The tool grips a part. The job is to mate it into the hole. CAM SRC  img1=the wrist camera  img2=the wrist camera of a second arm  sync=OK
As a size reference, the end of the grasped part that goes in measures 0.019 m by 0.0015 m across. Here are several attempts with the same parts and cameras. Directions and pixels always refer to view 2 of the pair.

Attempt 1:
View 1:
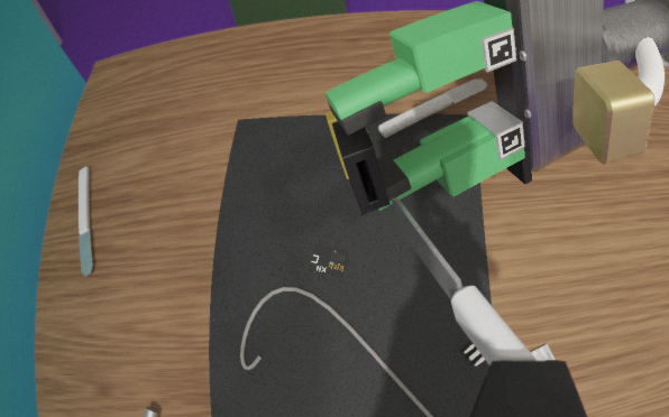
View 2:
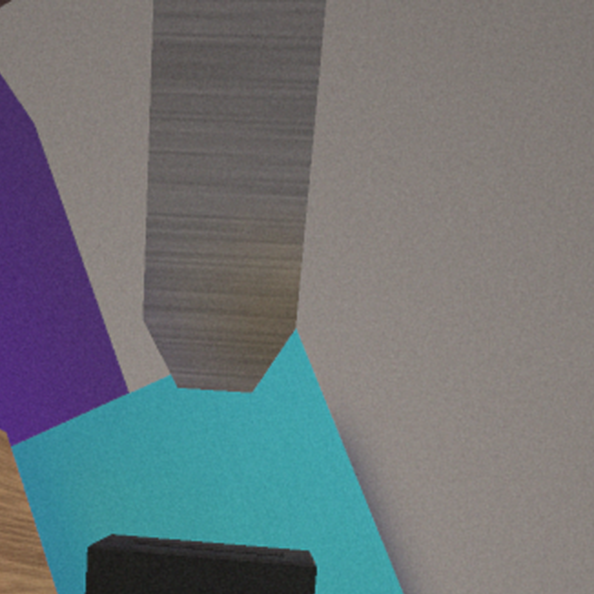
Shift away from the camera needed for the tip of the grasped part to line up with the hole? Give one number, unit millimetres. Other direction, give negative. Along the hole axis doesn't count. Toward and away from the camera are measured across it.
6.1
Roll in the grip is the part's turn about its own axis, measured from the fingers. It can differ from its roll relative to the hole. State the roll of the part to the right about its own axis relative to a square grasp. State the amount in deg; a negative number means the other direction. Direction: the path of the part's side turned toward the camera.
0
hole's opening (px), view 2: (205, 547)

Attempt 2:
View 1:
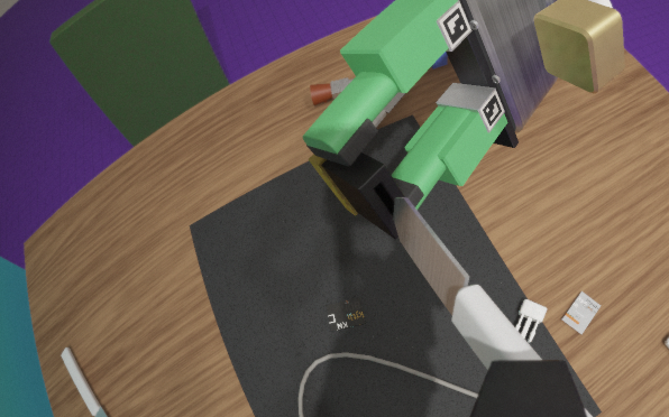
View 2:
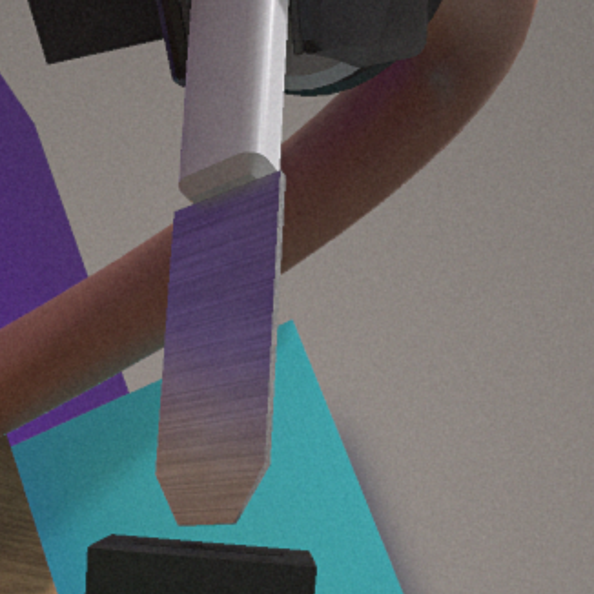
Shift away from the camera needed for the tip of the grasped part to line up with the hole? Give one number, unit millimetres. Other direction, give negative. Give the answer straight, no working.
-0.3
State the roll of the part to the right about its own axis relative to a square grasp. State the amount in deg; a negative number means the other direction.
-18
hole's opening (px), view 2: (205, 547)

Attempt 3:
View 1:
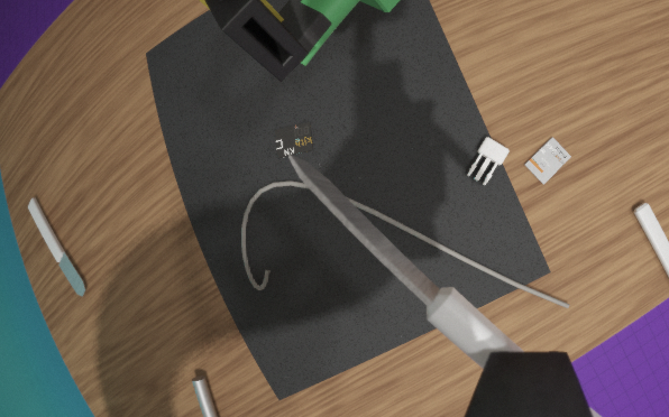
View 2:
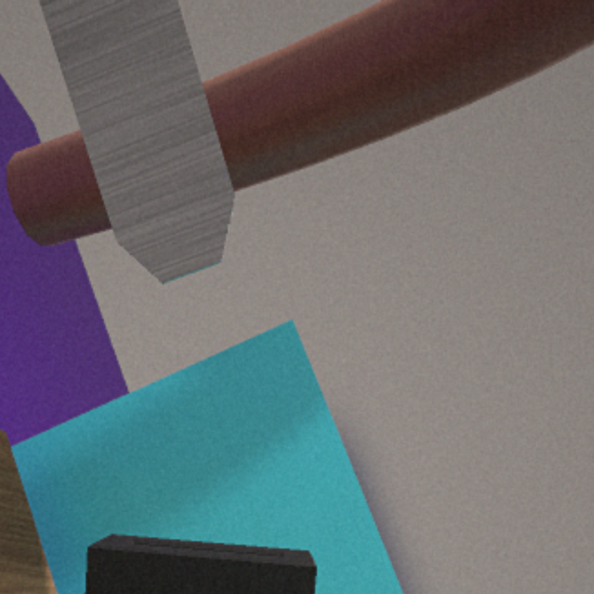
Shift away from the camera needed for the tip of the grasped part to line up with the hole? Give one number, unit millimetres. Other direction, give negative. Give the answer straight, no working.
-14.3
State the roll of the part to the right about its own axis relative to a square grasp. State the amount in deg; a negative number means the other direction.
32
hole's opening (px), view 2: (205, 547)
